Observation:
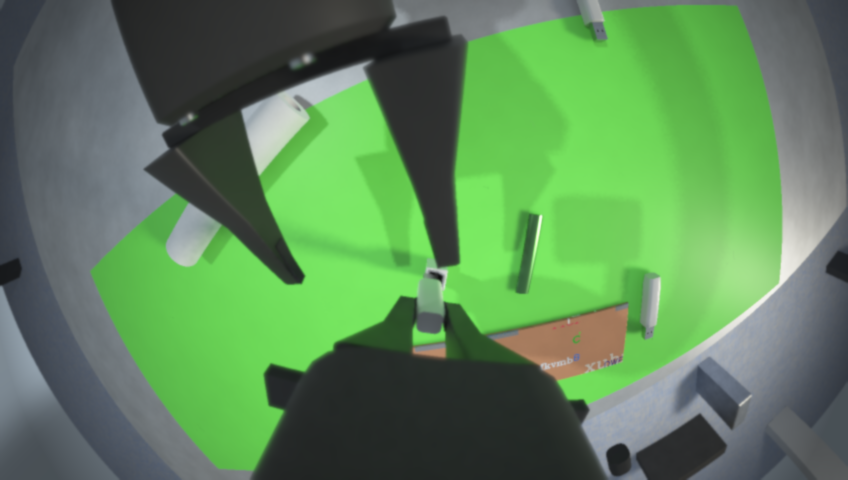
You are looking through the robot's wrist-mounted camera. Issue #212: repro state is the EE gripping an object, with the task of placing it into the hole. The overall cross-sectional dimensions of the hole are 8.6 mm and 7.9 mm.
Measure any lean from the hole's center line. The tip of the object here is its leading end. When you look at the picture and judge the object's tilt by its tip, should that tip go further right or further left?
The tip should go further right.

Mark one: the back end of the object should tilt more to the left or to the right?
left

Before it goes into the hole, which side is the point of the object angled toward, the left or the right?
It's angled toward the left.

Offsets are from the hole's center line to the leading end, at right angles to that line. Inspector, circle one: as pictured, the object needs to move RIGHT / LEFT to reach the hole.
Right

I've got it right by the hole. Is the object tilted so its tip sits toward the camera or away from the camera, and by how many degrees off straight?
Tip away from the camera, 2°
